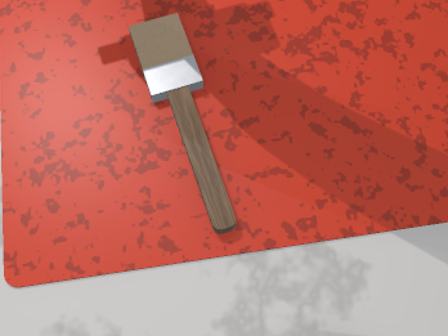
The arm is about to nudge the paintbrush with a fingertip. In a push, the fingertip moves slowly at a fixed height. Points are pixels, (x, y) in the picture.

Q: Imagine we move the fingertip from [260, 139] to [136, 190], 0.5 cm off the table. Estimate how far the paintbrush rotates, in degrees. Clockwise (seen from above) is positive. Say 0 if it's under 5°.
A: 34
